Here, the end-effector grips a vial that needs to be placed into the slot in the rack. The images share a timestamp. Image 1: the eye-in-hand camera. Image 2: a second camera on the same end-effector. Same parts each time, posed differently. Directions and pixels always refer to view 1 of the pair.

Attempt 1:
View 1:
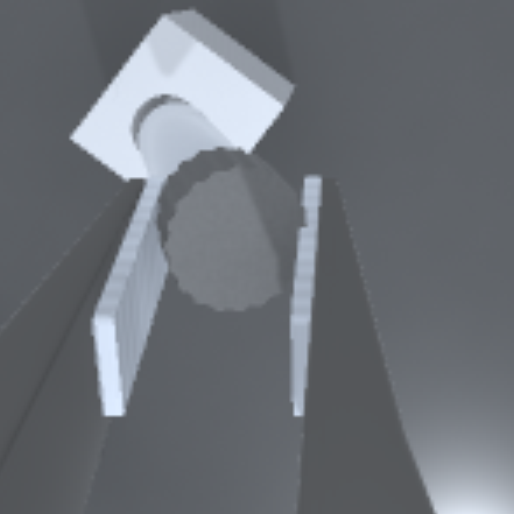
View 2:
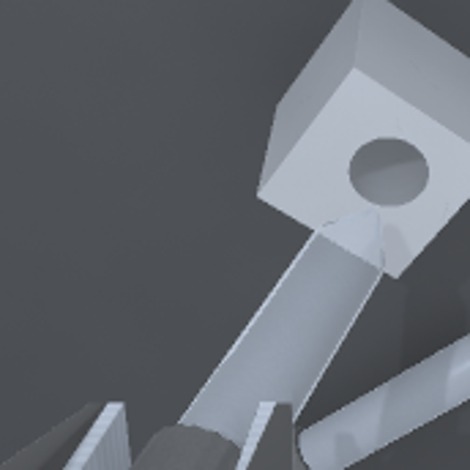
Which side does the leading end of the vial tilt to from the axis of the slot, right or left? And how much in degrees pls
Left, 17°
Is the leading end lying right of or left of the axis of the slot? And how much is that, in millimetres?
Right, 2.9 mm
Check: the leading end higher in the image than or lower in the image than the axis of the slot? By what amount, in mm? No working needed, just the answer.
Higher, 2.4 mm

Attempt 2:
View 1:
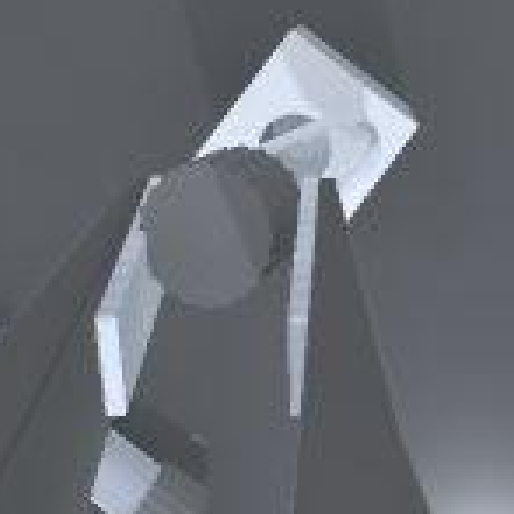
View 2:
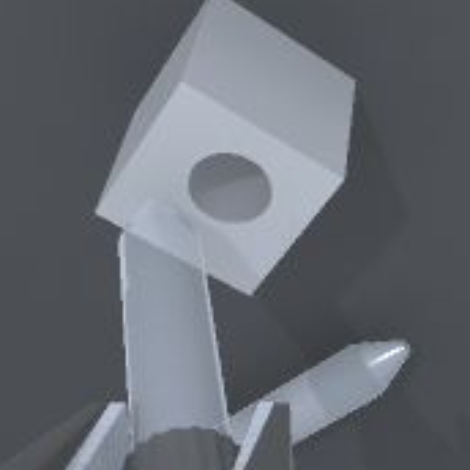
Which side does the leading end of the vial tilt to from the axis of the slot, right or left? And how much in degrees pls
Right, 14°
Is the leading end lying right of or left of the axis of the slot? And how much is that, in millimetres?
Right, 14.3 mm
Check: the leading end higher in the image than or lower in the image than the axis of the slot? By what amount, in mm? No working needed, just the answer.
Higher, 3.0 mm

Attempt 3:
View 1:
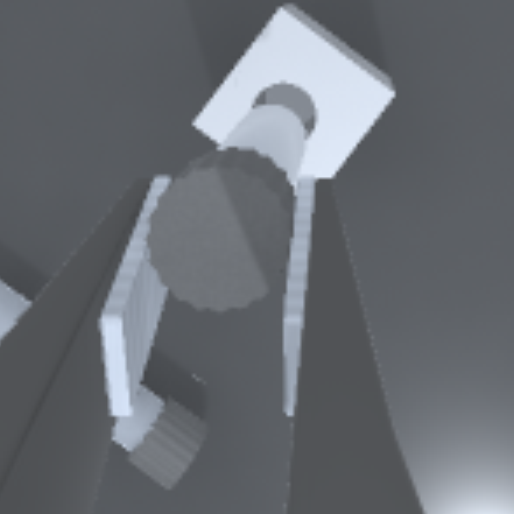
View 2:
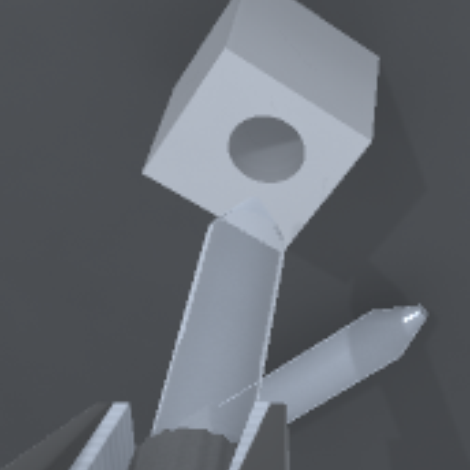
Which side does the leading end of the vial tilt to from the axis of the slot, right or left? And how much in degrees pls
0°
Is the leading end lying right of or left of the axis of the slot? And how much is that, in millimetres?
0.0 mm
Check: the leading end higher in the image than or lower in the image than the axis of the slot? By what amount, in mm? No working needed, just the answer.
0.0 mm

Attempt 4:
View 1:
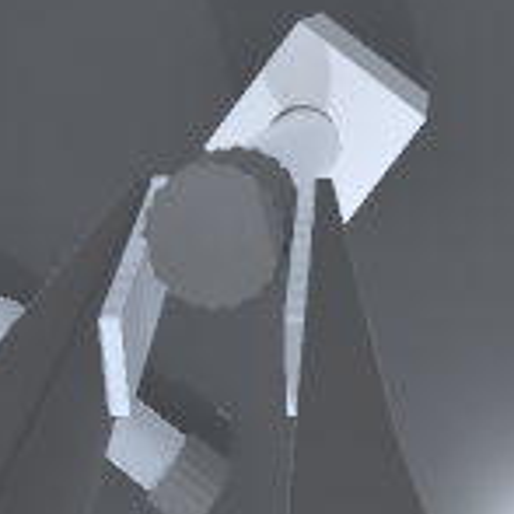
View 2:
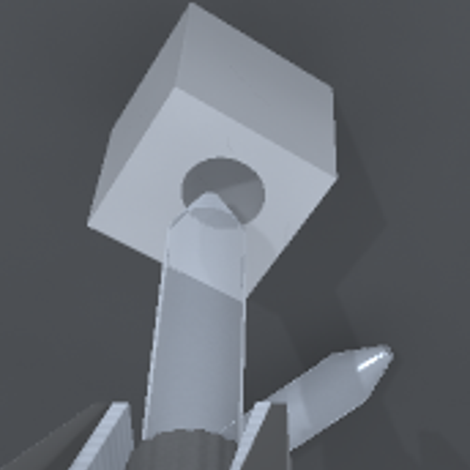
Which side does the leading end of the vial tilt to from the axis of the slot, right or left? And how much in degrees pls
Right, 1°
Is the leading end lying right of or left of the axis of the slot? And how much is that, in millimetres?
Right, 2.6 mm
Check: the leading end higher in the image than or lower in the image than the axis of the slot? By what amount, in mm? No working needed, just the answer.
Higher, 1.0 mm
